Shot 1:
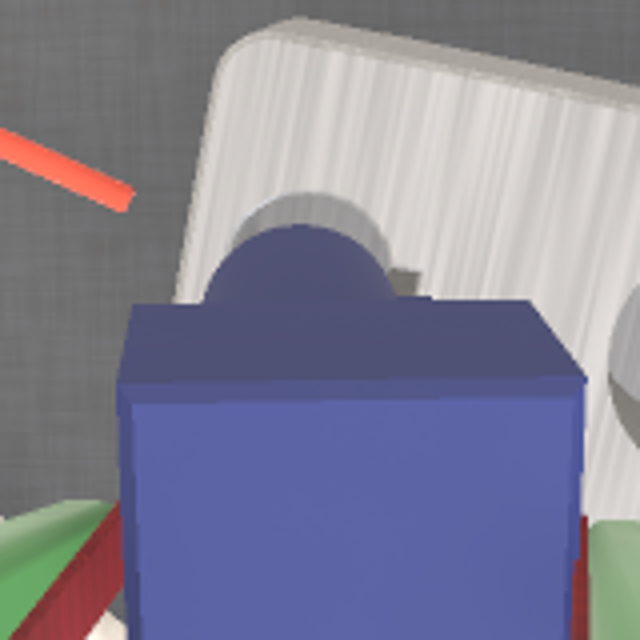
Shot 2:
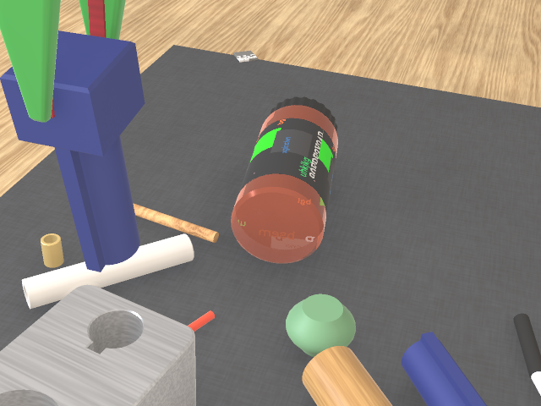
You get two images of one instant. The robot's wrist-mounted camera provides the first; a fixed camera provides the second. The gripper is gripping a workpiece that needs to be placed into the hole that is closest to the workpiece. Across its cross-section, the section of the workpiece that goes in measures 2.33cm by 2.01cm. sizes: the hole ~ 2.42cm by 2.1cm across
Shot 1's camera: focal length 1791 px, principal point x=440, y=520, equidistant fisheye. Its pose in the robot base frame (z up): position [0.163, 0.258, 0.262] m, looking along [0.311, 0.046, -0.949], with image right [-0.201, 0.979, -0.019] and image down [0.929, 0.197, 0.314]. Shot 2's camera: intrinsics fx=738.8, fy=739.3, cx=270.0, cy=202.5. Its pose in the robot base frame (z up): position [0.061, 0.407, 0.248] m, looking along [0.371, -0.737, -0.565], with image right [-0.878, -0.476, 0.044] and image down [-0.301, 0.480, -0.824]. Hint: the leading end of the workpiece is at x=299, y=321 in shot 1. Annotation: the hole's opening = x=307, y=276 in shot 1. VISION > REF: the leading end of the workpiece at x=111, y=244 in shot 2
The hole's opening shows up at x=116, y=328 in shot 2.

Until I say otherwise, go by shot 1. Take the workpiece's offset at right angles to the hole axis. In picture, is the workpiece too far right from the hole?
Yes
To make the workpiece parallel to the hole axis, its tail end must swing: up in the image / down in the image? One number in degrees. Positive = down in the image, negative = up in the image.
-1
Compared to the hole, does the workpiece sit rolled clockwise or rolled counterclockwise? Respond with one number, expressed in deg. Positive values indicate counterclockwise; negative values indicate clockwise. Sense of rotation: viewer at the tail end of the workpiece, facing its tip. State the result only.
11
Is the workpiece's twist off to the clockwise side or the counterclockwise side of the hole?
counterclockwise
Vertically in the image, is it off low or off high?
High
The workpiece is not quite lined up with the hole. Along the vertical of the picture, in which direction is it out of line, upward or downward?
Upward
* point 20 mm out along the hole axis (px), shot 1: x=291, y=307
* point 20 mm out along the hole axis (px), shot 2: x=112, y=289
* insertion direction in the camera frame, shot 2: [-0.04, 0.82, 0.56]
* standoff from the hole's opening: 45 mm
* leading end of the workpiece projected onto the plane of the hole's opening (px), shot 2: x=120, y=335
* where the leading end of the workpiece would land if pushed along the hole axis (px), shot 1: x=333, y=248
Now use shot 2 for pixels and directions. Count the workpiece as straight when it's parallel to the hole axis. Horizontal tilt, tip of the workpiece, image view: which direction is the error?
Right
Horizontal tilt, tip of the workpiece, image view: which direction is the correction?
Left
